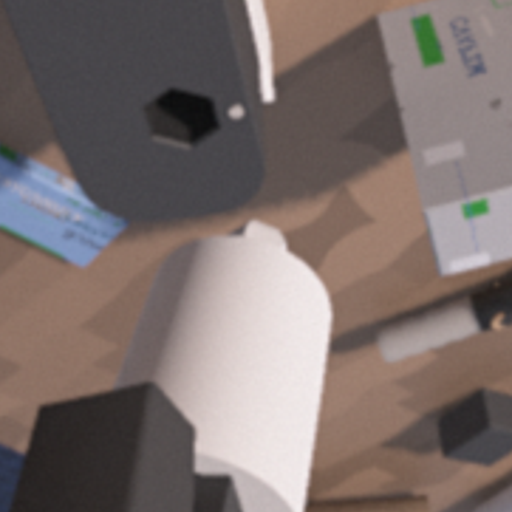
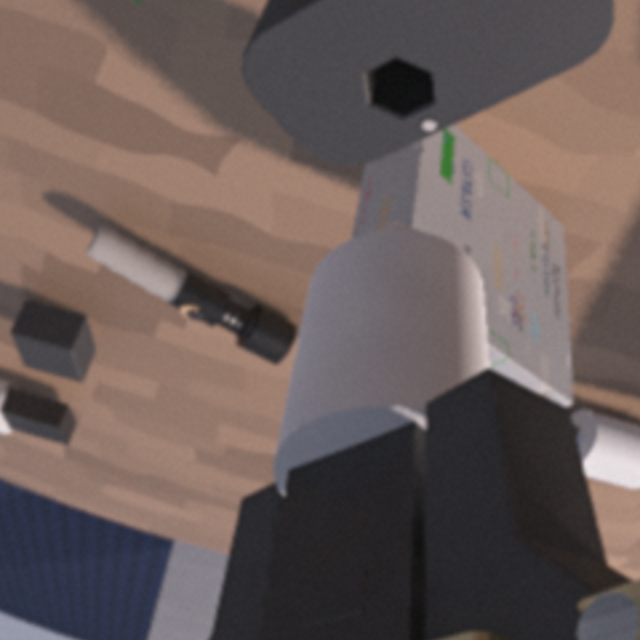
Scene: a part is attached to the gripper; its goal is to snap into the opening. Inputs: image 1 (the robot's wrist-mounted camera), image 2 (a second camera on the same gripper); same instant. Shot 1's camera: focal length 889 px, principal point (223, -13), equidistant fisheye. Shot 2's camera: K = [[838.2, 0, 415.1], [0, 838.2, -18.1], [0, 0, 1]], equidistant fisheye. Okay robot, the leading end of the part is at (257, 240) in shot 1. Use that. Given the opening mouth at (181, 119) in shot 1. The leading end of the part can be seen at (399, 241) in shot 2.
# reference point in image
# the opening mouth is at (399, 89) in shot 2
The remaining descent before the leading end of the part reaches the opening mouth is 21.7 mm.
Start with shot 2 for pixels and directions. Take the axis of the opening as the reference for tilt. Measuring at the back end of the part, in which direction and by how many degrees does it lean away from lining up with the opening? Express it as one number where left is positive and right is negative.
-2°
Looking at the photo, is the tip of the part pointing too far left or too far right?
It's pointing too far left.
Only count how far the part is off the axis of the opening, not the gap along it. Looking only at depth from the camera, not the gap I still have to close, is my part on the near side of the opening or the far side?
It's on the far side.
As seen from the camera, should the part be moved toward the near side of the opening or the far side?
near
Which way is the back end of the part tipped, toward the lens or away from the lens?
Toward the lens
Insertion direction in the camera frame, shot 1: [0.01, -0.54, 0.84]
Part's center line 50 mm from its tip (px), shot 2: (380, 528)
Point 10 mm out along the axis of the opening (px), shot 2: (392, 130)
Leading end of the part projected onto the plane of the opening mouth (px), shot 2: (412, 142)
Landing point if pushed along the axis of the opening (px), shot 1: (253, 131)
